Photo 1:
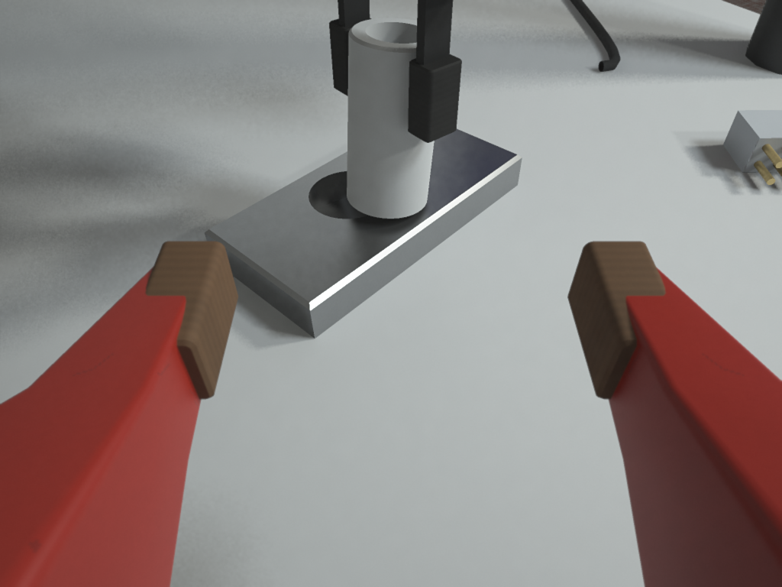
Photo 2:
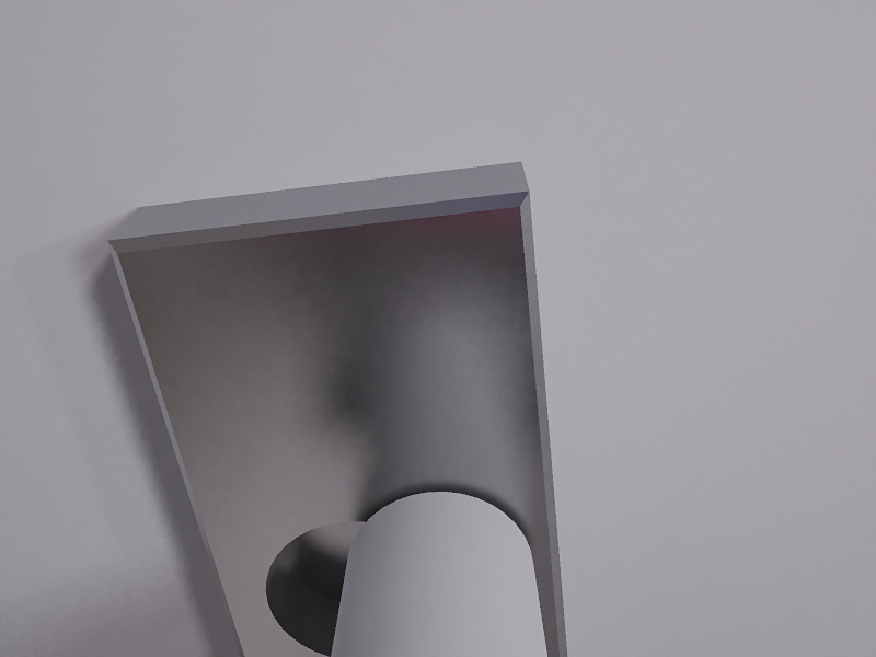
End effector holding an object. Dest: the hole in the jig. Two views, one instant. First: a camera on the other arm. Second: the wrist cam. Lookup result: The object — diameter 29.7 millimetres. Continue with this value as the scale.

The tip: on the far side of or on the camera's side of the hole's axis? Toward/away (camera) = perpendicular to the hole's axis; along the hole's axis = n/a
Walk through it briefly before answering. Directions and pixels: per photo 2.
Photo 2: tip at (440, 572), hole at (359, 594)
Photo 1: tip at (387, 195), hole at (349, 193)
Let g be the gap along the axis, d the offset away from photo 2's camera, and s the offset to the right in photo 2
s ≈ 12.9 mm
In photo 2 it looks -4.7 mm out along the axis: 0.7 g + 0.71 d - 0.04 s = -4.7
In photo 1 it looks -1.8 mm out along the axis: 0.82 g - 0.29 d - 0.5 s = -1.8
Solving: g = 2.7 mm, d = -8.5 mm
=> Camera's side

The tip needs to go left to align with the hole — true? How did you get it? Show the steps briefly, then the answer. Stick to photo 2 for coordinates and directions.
Tip at (440, 572), hole at (359, 594)
Gap along the axis ≈ 2.7 mm
Pushed straight in, it lands at (440, 560)
Its miss has a component of 78.5 px right
Scale that way ≈ 6.1 px/mm
Offset = 78.5 / 6.1 = 12.9 mm
=> Yes

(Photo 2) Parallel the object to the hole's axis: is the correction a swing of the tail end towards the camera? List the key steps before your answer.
If it were straight, the object would be seen about 43° from end-on
It's seen about 37° from end-on
Its tail end leans 43 - 37 = 6° towards the camera, so its tip points away from the camera
=> No
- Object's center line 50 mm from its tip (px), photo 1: (396, 57)
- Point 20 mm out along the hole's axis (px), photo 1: (345, 147)
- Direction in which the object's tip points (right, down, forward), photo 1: [-0.06, 0.75, 0.66]
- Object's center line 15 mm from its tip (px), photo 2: (439, 637)
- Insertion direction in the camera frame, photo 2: [0.00, -0.45, 0.89]
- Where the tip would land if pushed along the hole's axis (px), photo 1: (387, 201)

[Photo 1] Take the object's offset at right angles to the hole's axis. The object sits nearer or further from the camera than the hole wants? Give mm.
Nearer, 6.4 mm.

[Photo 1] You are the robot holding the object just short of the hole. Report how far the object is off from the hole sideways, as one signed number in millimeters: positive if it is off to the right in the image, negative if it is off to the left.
+14.0 mm

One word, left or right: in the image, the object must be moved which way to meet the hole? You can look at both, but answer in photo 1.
left
